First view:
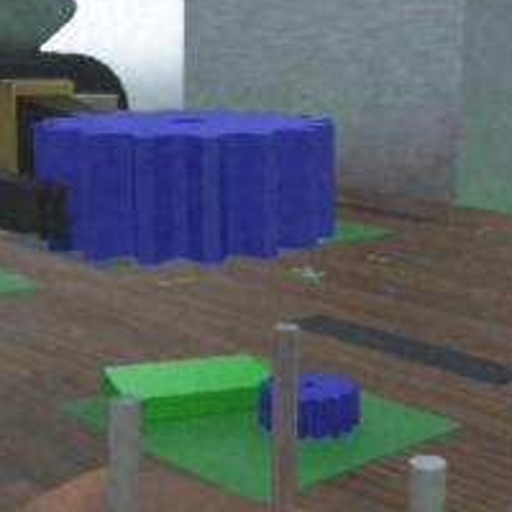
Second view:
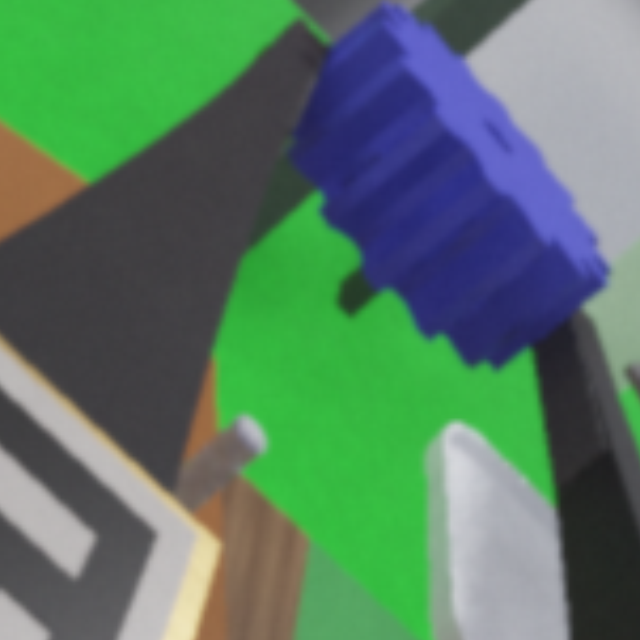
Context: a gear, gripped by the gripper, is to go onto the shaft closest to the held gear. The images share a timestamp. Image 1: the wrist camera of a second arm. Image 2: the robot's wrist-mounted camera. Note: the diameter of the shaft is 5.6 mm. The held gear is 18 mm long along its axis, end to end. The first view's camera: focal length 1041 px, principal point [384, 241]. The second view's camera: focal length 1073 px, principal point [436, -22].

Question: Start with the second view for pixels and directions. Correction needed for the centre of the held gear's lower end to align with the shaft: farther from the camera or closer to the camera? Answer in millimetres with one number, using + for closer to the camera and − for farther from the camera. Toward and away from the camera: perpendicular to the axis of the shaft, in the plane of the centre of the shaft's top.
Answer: 9

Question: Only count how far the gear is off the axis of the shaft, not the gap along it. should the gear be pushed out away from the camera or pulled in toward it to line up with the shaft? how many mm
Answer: pulled in toward the camera, 9 mm

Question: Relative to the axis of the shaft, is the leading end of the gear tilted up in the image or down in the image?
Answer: Up

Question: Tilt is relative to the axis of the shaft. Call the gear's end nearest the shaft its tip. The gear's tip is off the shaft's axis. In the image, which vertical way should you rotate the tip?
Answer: Down
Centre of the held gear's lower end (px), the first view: [190, 232]
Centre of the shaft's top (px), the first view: [124, 399]
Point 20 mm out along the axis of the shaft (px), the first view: [123, 288]
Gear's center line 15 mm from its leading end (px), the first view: [188, 142]
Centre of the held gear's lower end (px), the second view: [395, 220]
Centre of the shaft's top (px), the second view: [250, 434]
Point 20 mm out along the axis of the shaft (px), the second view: [361, 338]
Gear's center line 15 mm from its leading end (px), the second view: [478, 152]
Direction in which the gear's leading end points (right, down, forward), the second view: [-0.76, 0.64, 0.11]
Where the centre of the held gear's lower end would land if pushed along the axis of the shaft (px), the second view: [235, 360]
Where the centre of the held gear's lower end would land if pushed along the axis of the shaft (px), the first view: [189, 408]
